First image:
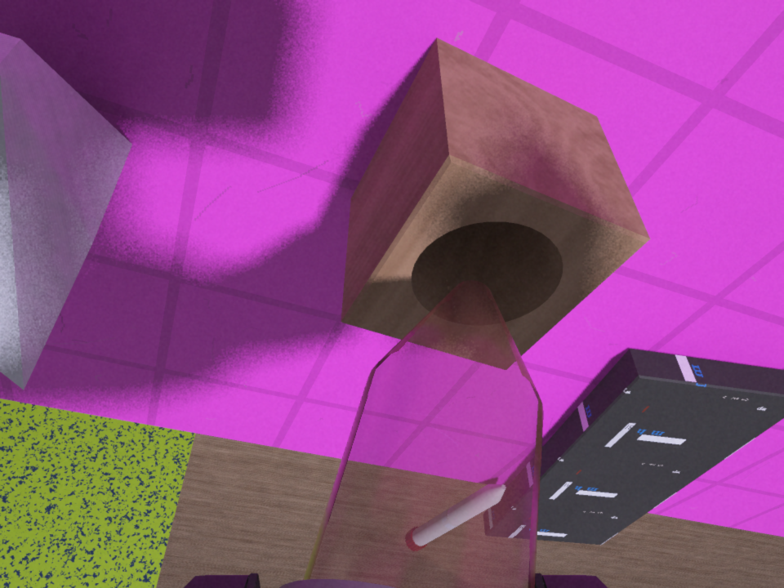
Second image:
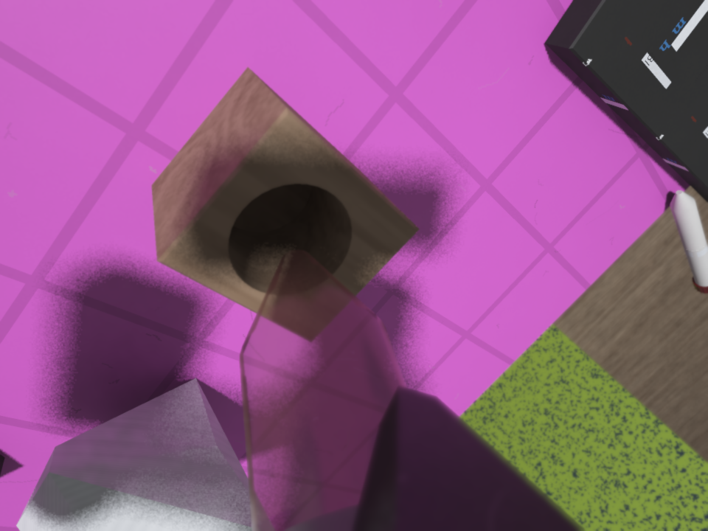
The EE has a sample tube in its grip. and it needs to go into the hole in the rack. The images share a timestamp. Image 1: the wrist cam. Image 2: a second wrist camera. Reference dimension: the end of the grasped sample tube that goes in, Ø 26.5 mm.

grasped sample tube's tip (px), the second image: x=296, y=261
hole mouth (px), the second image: x=292, y=243
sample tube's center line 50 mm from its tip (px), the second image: x=347, y=503
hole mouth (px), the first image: x=486, y=278
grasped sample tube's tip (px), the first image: x=472, y=293
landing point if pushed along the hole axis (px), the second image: x=292, y=253

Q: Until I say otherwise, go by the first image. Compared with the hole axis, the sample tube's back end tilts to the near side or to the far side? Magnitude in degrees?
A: near side, 6°

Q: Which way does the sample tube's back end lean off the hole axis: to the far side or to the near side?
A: near side

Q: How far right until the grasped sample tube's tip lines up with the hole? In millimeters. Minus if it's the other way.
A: 3
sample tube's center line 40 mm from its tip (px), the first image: x=433, y=506
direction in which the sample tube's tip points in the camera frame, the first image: [0.22, -0.69, 0.69]
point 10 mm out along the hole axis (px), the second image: x=305, y=267
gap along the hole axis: 3 mm

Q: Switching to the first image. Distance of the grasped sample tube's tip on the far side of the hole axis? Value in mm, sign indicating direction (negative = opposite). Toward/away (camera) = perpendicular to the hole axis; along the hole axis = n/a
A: 0
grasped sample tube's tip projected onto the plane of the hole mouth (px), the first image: x=471, y=280

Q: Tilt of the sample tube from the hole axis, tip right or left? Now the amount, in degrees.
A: right, 12°

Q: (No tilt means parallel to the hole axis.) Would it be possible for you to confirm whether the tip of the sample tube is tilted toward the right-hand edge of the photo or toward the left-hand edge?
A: It is tilted toward the right-hand edge.
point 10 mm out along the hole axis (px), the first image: x=492, y=321
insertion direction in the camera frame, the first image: [0.00, -0.75, 0.67]
